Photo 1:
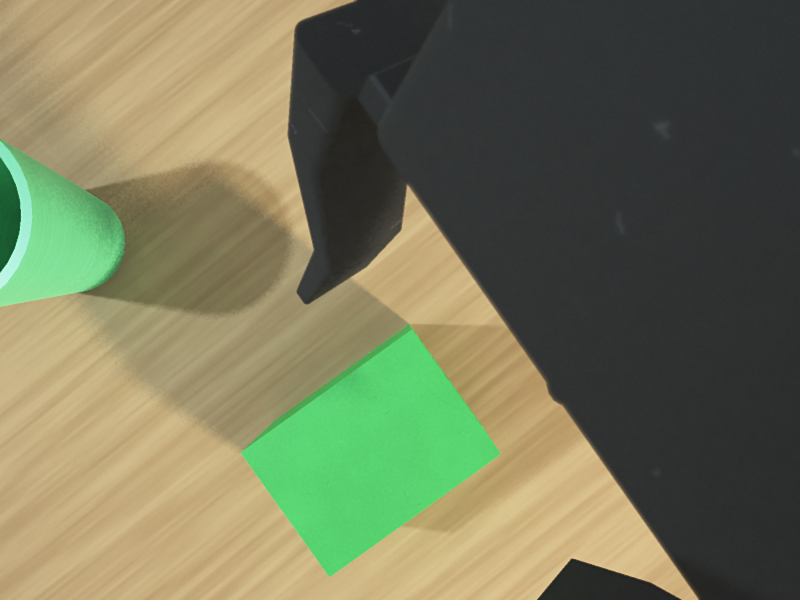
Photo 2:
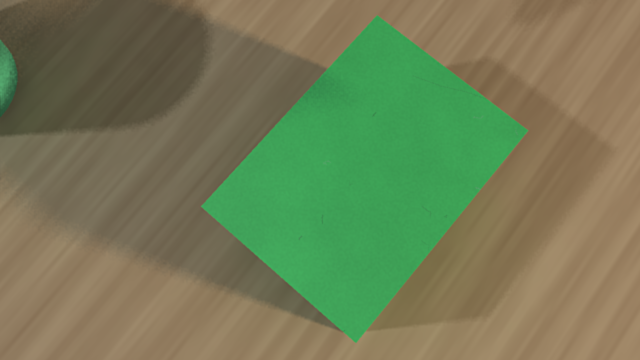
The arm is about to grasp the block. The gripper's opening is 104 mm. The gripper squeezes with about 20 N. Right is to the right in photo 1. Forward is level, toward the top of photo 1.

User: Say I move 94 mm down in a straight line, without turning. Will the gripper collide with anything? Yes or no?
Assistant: Yes
